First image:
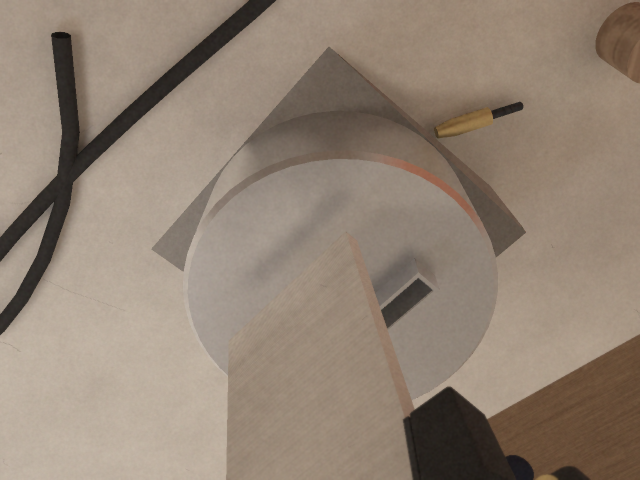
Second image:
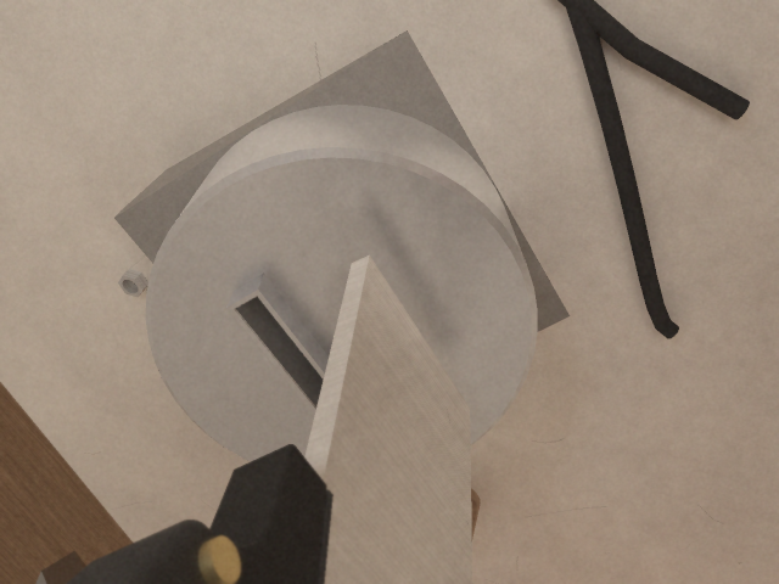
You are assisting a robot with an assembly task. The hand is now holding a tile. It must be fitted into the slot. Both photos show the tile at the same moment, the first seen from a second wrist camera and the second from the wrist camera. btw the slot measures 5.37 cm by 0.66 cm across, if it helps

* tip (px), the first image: [290, 291]
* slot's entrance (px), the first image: [366, 335]
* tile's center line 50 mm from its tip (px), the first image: [307, 418]
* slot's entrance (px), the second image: [306, 378]
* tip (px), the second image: [414, 339]
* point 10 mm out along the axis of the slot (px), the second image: [302, 401]
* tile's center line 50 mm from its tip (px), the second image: [400, 501]
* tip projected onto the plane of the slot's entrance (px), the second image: [413, 323]
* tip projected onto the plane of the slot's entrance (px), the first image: [291, 278]

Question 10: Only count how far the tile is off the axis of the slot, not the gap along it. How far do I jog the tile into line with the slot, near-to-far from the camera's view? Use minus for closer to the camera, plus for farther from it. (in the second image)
+19.2 mm

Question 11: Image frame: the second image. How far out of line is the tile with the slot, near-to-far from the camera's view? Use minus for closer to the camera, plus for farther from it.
-19.2 mm

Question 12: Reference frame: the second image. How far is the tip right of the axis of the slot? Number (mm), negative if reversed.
26.6

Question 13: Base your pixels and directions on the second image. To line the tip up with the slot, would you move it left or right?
left

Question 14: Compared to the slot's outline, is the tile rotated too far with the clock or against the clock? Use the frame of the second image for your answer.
with

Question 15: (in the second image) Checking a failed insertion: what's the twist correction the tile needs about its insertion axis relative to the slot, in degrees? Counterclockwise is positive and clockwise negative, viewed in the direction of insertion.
2°

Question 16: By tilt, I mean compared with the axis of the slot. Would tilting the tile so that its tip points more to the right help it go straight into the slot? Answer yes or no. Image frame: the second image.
no

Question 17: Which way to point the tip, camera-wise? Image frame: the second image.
Away from the camera.

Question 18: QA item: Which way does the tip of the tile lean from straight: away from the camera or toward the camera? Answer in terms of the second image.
The tip leans 6° toward the camera.

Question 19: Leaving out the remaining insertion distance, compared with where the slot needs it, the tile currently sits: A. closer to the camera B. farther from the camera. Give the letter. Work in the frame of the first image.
A

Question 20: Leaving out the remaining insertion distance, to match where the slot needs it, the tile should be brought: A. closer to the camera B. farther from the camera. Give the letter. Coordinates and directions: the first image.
B

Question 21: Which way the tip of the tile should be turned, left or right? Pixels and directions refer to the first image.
It should be turned to the right.
